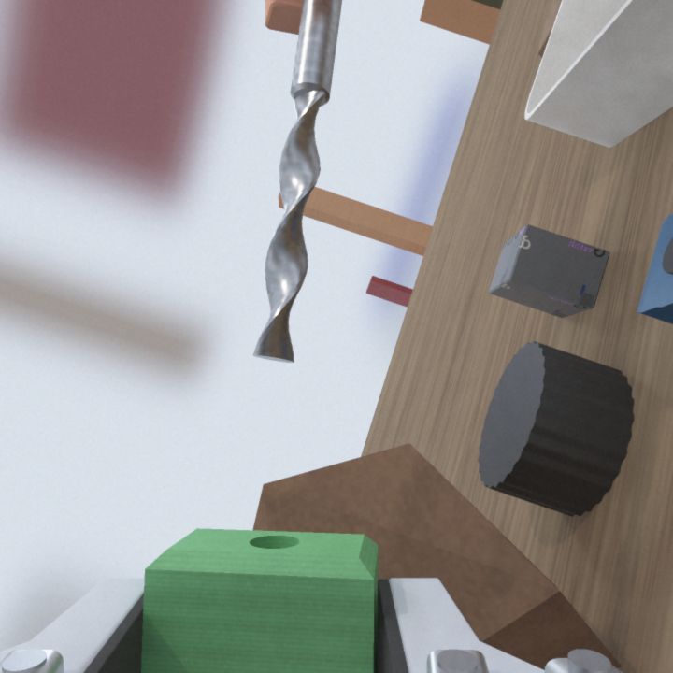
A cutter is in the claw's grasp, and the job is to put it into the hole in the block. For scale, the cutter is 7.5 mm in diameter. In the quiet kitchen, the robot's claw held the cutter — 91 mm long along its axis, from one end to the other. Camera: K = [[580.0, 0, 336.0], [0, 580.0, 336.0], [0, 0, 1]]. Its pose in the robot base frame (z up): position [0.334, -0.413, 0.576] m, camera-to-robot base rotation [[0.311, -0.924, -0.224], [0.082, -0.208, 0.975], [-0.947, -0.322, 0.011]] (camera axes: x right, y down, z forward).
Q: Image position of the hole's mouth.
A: [274, 541]
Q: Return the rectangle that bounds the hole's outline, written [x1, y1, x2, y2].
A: [249, 535, 300, 548]
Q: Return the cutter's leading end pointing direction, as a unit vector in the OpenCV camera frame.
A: [-0.11, 0.97, -0.20]
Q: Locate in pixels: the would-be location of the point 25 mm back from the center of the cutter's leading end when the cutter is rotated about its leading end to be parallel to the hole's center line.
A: [276, 216]
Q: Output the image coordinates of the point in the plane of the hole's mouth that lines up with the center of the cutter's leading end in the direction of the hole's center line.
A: [270, 536]
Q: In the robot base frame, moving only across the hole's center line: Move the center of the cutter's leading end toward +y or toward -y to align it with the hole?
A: -y
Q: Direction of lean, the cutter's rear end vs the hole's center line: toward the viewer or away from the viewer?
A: away
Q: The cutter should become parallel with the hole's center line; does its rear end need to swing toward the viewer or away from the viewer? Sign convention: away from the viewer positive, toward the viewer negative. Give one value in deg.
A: -6
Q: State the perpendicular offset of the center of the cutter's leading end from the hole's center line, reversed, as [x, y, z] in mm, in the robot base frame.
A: [1.3, -3.0, -1.0]
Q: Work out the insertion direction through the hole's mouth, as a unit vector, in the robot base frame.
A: [-0.90, -0.29, -0.31]
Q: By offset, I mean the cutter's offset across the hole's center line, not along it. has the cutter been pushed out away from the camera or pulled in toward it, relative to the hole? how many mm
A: pushed out away from the camera, 3 mm
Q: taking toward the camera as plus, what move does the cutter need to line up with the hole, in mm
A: +3 mm
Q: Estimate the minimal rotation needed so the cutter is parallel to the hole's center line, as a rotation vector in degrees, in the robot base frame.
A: [4, -5, -6]
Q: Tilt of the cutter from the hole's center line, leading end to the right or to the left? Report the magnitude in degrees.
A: left, 7 degrees
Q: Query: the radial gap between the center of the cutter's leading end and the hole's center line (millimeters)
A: 3 mm
